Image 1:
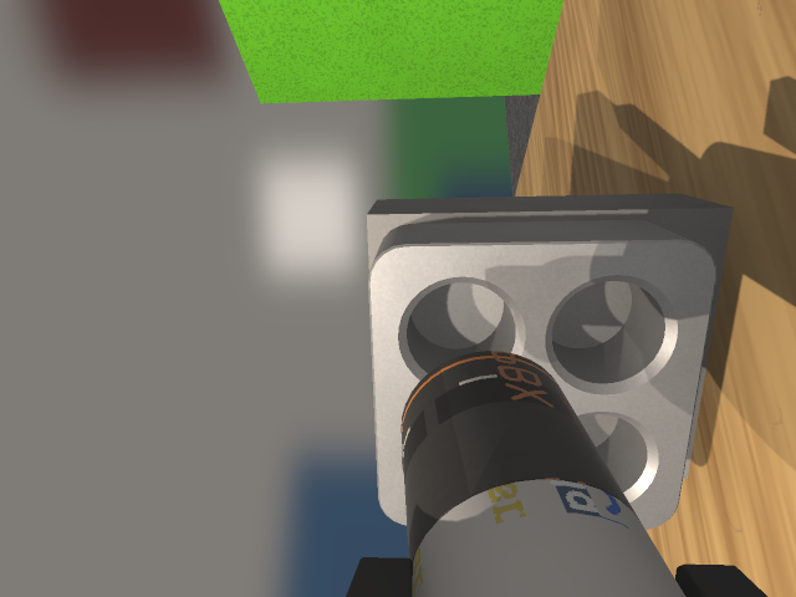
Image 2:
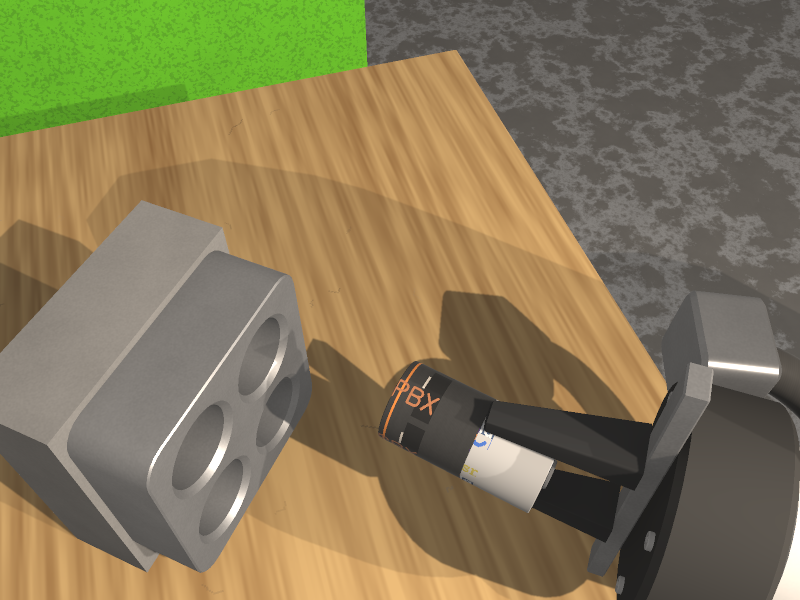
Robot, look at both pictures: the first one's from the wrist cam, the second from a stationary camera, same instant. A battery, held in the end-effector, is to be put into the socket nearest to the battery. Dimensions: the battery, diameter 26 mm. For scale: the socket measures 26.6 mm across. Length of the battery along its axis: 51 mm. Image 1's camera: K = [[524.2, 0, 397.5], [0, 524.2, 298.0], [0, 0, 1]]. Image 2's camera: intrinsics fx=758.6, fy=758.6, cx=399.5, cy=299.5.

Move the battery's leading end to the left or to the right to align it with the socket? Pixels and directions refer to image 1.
left
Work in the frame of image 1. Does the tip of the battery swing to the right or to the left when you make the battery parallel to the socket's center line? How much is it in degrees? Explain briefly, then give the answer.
Tip at (483, 423)
20 mm back along its center line: (513, 520)
If it were straight, that would be at (500, 512)
The difference has a component of 12.1 px to the right
At about 8.33 px/mm, that's 12.1 / 8.33 = 1.5 mm
Its back end leans asin(1.5 / 20) = 4° that way, so its tip points to the left
=> 4 deg right
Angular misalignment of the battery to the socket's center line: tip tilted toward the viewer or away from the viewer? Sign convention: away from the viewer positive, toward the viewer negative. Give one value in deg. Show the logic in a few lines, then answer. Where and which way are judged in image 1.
If it were straight, the battery would be seen about 32° from end-on
It's seen about 37° from end-on
Its back end leans 37 - 32 = 5° away from the viewer, so its tip points toward the viewer
=> -5
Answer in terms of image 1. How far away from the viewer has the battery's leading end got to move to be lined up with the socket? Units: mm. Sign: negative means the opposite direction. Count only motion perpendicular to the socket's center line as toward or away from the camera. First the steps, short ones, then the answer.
Image 1: tip at (483, 423), socket at (461, 337)
Image 2: tip at (397, 398), socket at (264, 358)
Let g be the gap along the axis, d the offset away from image 1's camera, and s the offset to the right in image 1
s ≈ 1.5 mm
In image 1 it looks 13.7 mm out along the axis: 0.39 g + 0.92 d - 0.01 s = 13.7
In image 2 it looks 42.4 mm out along the axis: 0.92 g - 0.12 d + 0.37 s = 42.4
Solving: g = 44.9 mm, d = -4.1 mm
=> 4.1
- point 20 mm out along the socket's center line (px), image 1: (467, 375)
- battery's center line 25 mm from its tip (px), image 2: (470, 434)
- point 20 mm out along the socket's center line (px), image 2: (319, 379)
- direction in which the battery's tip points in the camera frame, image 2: [-0.88, -0.41, 0.22]
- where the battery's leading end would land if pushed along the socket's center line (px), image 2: (271, 350)
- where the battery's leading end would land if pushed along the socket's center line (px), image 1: (465, 322)
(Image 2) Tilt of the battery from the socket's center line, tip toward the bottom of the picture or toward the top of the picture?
up
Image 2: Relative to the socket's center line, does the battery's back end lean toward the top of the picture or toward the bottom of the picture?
down
